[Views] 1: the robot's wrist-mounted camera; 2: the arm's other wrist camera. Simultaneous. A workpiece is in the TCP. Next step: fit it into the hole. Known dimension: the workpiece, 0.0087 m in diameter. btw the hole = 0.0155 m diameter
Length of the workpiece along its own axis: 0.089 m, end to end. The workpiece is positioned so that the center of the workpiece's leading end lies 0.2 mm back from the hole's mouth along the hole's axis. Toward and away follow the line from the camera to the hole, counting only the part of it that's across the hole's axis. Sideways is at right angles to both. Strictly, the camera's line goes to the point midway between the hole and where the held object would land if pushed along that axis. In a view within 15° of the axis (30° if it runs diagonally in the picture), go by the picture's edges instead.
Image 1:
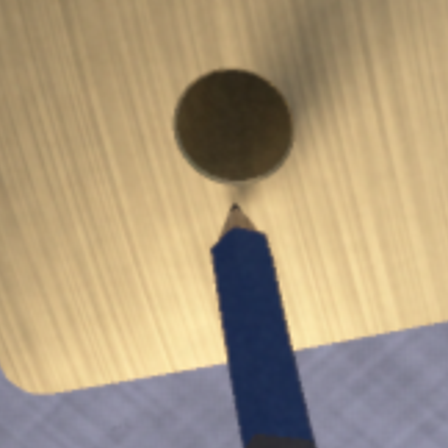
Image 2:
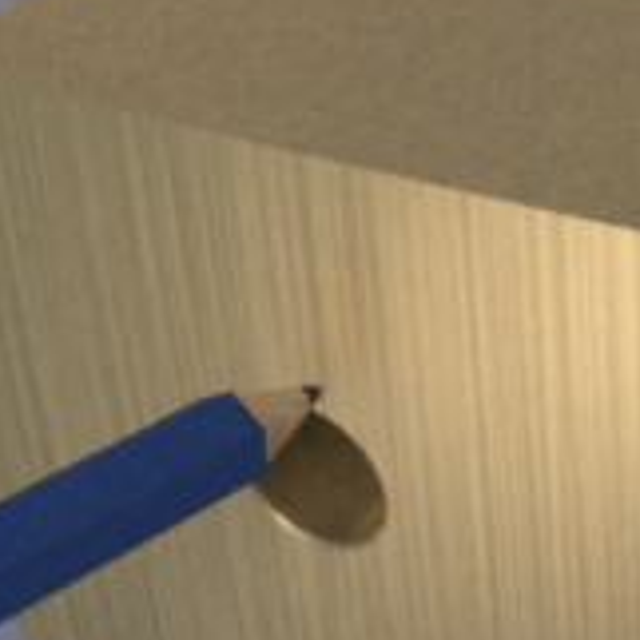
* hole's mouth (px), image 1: (233, 128)
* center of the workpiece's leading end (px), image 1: (234, 206)
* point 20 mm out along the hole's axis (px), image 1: (217, 201)
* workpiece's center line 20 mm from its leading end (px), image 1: (250, 299)
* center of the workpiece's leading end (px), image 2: (319, 389)
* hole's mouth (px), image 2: (309, 477)
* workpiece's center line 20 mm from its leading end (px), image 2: (153, 479)
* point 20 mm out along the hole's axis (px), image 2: (181, 608)
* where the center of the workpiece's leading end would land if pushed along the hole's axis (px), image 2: (320, 388)
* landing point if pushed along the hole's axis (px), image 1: (234, 205)
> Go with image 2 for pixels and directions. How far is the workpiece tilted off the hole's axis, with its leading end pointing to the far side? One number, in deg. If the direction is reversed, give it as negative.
1
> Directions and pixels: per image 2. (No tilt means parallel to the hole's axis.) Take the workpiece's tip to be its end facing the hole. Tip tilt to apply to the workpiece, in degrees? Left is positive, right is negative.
+12°
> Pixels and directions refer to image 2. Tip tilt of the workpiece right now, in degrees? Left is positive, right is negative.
-12°
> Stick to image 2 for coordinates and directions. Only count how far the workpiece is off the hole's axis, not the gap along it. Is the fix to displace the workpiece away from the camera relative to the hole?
Yes
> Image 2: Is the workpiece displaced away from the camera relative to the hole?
No
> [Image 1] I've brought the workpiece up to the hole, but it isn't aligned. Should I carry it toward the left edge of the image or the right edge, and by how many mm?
The left edge, 2 mm
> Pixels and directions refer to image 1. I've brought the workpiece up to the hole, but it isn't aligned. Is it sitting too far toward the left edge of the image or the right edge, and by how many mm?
The right edge, 2 mm
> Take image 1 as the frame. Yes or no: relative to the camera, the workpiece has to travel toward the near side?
Yes
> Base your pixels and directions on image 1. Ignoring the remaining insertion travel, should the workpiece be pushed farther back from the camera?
No.
